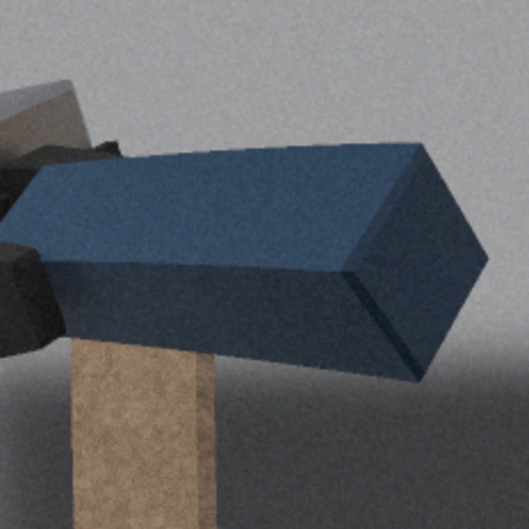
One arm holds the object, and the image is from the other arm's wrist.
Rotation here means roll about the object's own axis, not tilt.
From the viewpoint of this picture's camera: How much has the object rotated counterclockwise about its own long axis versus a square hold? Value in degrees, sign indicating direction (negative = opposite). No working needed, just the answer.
25.2
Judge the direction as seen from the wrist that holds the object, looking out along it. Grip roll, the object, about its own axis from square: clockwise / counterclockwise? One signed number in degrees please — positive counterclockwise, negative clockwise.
-25.2
